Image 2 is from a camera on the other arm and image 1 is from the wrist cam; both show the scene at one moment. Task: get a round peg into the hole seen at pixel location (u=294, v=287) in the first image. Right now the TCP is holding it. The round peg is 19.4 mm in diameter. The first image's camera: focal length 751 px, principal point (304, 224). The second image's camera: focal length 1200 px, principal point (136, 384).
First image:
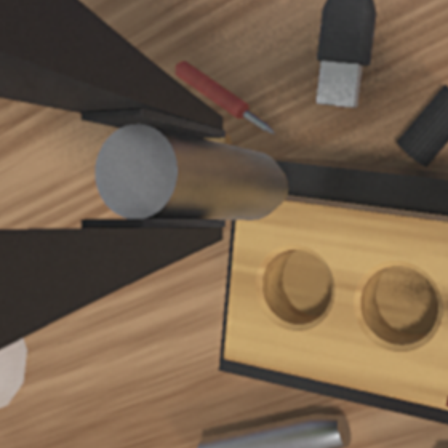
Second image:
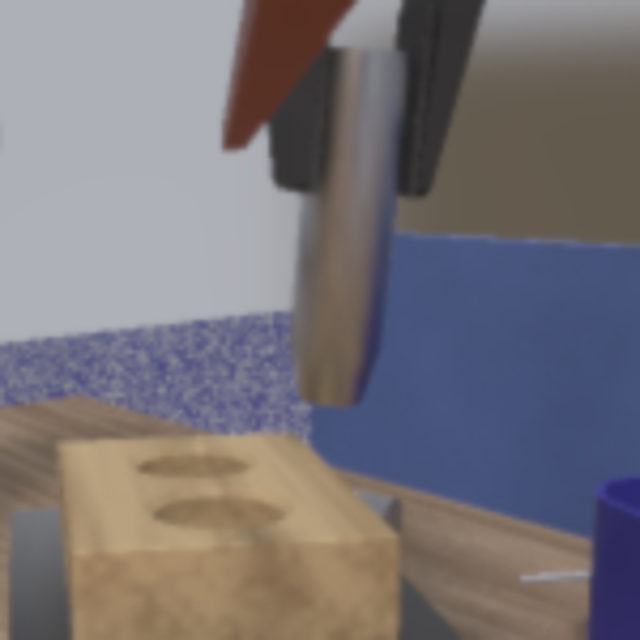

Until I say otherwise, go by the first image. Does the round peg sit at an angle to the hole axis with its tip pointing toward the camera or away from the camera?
away

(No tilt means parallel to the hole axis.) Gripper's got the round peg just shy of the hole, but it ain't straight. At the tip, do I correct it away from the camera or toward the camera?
Toward

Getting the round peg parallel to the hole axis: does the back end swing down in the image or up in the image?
down
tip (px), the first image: (267, 187)
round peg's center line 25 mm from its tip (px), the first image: (231, 183)
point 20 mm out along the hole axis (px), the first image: (266, 298)
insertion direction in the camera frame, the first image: [0.39, -0.07, 0.92]
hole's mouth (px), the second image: (193, 461)
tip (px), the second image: (329, 398)
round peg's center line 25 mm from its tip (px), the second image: (340, 281)
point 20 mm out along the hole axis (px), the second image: (191, 365)
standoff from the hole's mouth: 10.4 mm
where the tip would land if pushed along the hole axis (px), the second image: (329, 446)
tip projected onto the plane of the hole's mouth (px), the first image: (281, 186)

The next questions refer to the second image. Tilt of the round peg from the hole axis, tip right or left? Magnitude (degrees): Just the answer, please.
4.7 degrees left

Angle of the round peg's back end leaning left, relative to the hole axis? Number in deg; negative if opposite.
-4.7
